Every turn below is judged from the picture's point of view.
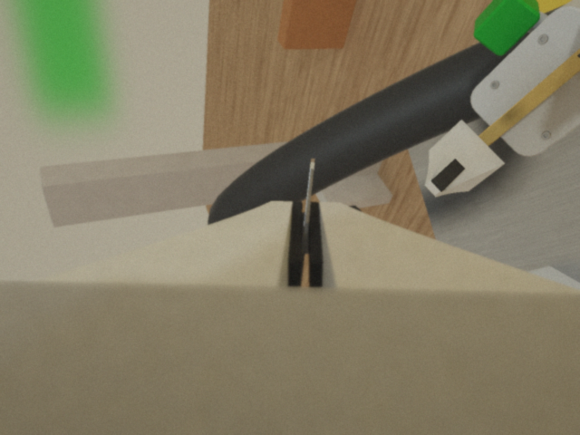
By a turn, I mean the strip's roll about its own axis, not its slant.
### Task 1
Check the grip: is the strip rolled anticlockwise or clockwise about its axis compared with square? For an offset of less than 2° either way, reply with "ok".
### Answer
clockwise

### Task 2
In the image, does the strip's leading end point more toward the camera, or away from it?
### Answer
away

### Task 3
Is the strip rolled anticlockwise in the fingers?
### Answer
no
